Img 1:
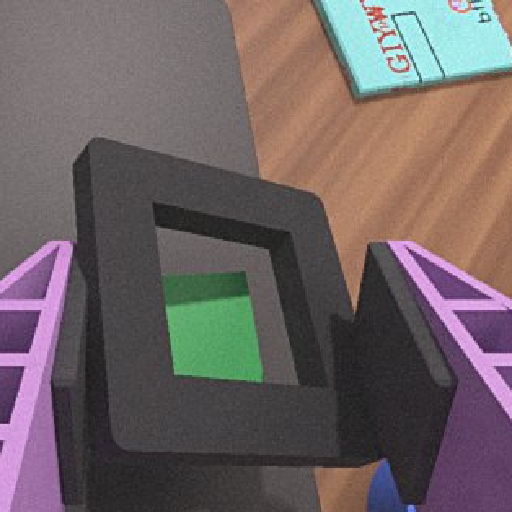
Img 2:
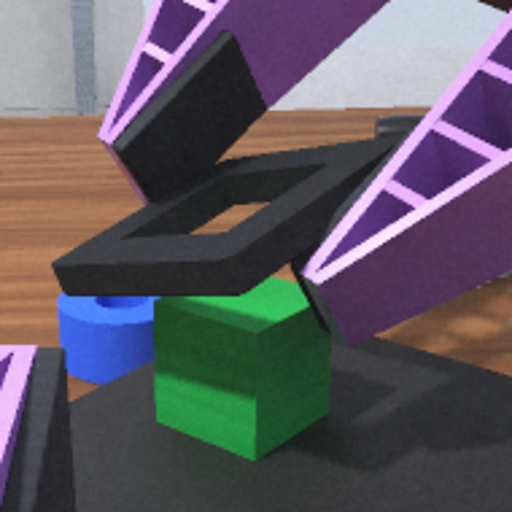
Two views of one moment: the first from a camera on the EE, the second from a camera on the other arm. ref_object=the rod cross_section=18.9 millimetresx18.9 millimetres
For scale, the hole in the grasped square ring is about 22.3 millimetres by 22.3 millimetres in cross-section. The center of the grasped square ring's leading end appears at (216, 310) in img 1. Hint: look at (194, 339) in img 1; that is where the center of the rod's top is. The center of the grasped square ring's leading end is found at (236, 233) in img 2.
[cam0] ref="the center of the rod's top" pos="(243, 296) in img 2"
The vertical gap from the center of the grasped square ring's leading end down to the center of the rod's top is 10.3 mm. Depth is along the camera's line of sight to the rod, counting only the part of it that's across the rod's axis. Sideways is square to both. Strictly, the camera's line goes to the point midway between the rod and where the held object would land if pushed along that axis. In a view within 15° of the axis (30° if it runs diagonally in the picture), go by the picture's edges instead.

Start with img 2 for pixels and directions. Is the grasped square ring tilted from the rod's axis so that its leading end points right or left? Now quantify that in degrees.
right, 20 deg

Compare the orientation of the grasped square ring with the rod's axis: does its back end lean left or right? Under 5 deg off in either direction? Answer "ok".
left

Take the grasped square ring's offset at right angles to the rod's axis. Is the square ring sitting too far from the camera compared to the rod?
No

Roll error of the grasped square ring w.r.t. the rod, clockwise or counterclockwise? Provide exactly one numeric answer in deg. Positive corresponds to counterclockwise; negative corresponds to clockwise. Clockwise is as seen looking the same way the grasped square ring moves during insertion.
-6
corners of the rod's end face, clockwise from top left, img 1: (121, 278), (245, 271), (267, 402), (136, 416)
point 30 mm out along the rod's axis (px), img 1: (284, 286)
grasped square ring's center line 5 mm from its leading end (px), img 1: (239, 294)
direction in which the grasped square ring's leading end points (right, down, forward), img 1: [-0.50, 0.51, 0.70]
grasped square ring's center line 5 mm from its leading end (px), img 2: (224, 201)
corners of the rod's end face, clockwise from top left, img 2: (153, 300), (232, 265), (333, 293), (256, 333)
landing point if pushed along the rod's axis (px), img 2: (236, 300)
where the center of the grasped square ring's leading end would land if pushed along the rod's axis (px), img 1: (192, 326)
